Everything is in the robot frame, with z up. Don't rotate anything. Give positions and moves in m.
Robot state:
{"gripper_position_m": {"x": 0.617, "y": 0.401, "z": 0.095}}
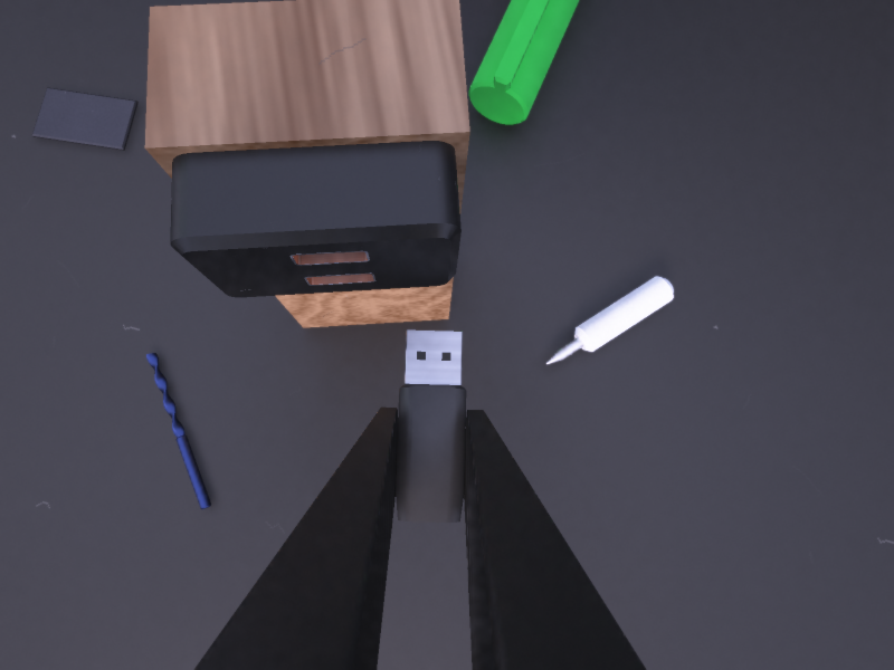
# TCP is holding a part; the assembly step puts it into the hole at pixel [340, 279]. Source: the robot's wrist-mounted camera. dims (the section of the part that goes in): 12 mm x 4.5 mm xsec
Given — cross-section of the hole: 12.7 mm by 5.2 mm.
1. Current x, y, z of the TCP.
{"x": 0.617, "y": 0.401, "z": 0.095}
